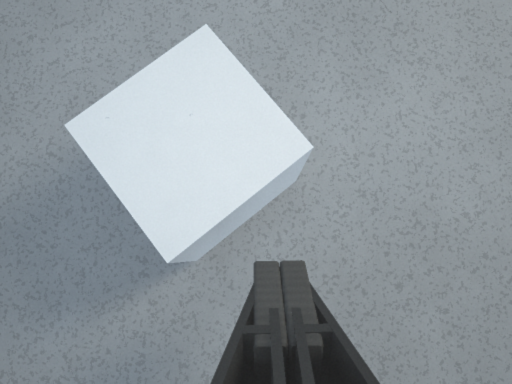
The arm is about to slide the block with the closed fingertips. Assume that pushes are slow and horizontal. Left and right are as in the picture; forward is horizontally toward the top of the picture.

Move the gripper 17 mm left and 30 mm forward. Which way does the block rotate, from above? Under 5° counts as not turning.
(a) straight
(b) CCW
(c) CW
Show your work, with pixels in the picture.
The push goes from (278, 287) to (219, 185).
In the picture, it goes mostly up.
The center of mass is at (200, 158). Projected to the push's height, it's at (193, 144).
The push's line passes through the center of mass.
Pushing up, through the center of mass, slides it with almost no turn.
Answer: a
